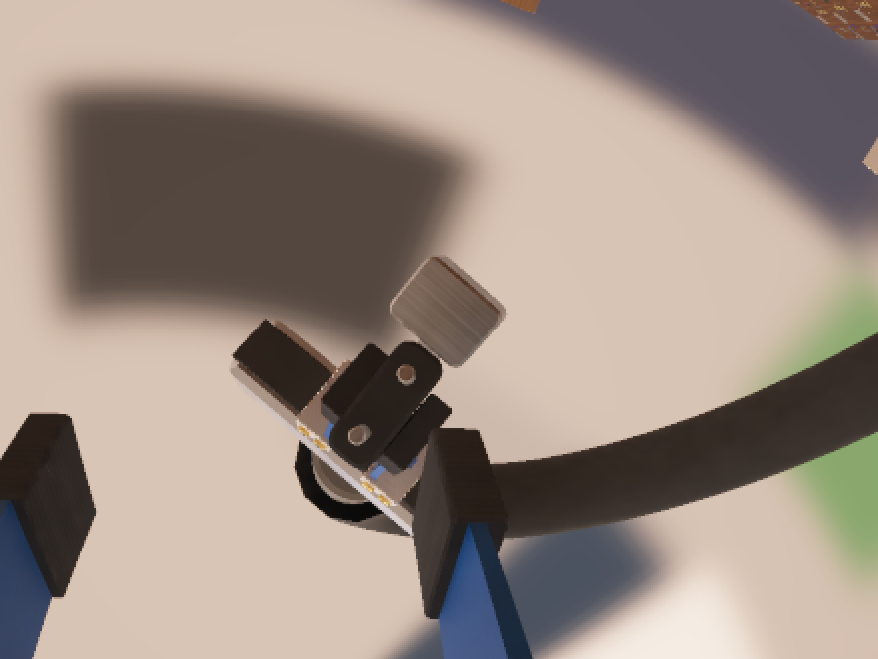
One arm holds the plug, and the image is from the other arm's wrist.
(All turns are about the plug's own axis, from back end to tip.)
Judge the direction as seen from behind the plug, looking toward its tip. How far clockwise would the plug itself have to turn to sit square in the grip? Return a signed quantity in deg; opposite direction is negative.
-1
